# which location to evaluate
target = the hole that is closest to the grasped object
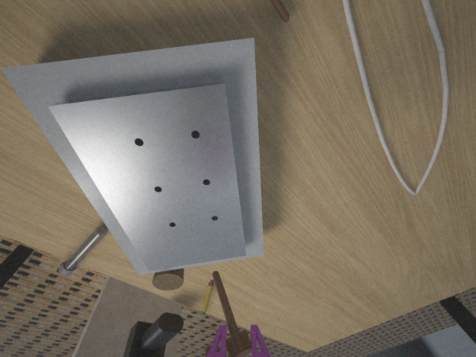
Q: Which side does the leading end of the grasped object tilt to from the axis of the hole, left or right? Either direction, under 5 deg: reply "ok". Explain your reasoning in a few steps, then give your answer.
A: Leading end at (214,271)
30 mm back along its center line: (230,321)
If it were straight, that would be at (215,325)
The difference has a component of 15.6 px right
At about 1.93 px/mm, that's 15.6 / 1.93 = 8.1 mm
Its tail end leans asin(8.1 / 30) = 16° that way, so its leading end points left
Answer: Left
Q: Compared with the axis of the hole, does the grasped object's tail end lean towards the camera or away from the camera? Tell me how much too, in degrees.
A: 0 deg
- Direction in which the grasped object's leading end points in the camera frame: [-0.37, -0.53, 0.76]
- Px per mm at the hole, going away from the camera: 0.9
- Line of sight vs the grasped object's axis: 59 deg
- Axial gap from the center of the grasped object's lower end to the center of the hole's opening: 47.1 mm
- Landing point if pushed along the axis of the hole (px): (213,218)
